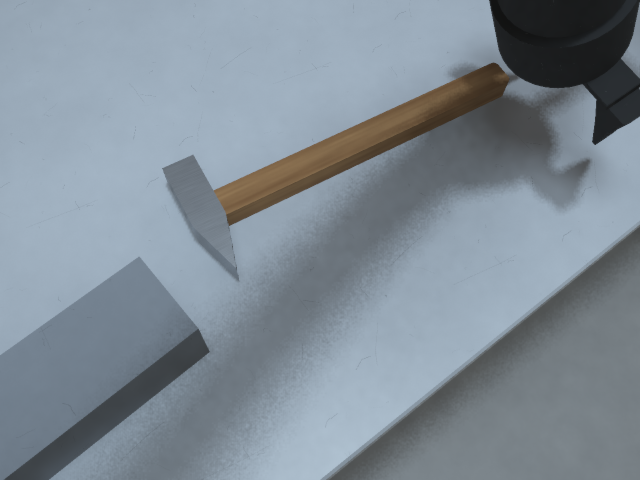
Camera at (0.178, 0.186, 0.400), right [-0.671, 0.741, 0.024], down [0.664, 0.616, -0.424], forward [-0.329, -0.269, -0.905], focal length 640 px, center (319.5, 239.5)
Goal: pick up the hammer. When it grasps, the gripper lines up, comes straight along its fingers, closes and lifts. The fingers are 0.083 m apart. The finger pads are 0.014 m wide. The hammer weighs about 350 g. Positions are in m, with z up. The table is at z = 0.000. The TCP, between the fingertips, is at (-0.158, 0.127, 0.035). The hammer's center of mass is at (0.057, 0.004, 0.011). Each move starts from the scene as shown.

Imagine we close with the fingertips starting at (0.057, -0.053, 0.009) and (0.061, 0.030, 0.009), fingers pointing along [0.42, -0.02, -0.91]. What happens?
It's held firmly, and lifts cleanly.

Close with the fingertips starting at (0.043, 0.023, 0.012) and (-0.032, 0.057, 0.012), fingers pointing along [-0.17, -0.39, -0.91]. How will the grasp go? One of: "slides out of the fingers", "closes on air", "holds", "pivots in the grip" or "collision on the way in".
collision on the way in

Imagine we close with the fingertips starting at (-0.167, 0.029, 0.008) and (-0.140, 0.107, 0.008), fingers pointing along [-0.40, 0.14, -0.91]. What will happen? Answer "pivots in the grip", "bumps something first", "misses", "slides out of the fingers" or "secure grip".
pivots in the grip
